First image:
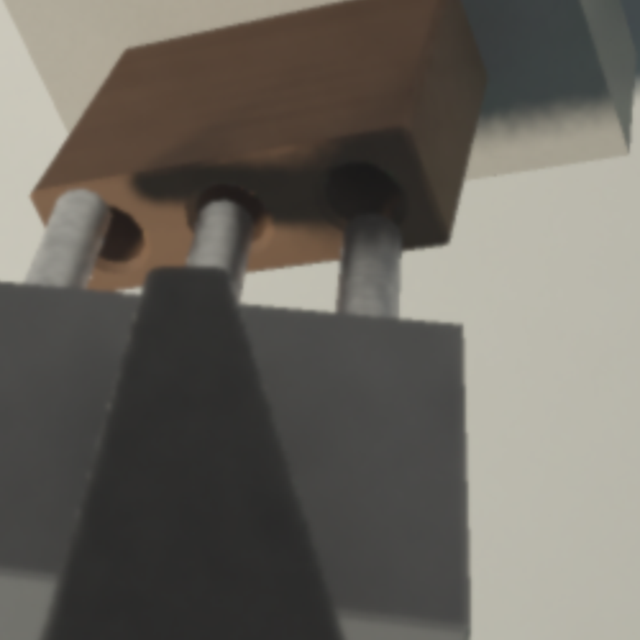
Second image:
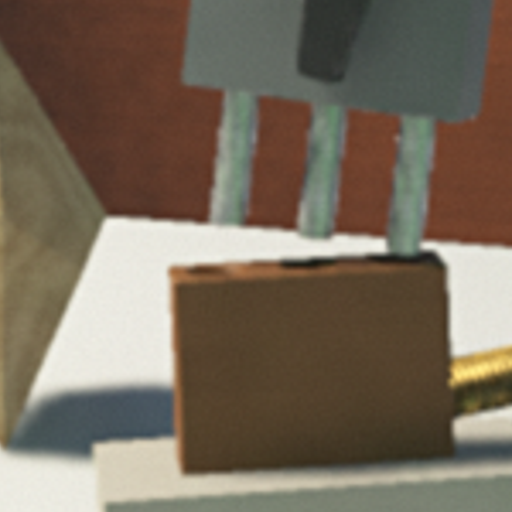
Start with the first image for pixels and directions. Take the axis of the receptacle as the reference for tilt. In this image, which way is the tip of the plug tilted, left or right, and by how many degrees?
Left, 6 degrees

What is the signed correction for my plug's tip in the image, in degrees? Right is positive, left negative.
6°

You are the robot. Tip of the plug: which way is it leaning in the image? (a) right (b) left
b

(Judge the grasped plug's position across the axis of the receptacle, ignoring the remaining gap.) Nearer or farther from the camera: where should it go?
farther

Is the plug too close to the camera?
Yes.

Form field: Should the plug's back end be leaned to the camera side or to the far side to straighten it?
The back end should be leaned 6° to the far side.

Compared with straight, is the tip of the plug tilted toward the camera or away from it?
The tip is tilted 6° away from the camera.

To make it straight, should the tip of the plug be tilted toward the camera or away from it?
The tip should be tilted 6° toward the camera.

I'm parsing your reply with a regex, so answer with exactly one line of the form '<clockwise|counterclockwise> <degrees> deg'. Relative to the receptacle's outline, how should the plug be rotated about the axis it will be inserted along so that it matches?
counterclockwise 22 deg

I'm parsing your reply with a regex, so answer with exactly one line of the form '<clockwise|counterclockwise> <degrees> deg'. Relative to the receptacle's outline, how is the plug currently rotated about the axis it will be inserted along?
clockwise 22 deg

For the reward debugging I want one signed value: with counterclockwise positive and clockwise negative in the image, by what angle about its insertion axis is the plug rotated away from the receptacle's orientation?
-22°
